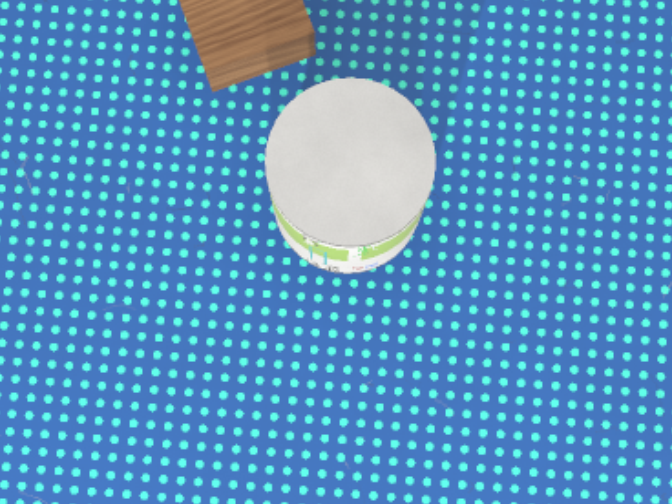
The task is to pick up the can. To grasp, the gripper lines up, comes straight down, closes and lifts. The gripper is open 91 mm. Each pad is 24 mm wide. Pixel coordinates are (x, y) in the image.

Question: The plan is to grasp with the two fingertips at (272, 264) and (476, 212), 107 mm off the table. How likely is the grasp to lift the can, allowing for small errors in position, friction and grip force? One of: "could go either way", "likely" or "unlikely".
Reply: unlikely
